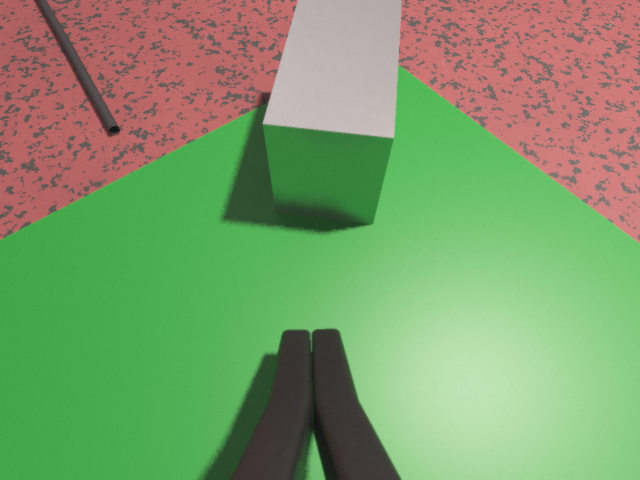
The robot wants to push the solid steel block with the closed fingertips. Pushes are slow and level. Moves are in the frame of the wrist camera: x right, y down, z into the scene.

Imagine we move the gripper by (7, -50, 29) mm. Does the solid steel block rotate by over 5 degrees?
No.

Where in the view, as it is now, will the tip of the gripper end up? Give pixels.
(332, 187)

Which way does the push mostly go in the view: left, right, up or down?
up

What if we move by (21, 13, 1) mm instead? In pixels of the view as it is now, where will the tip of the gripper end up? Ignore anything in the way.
(381, 392)
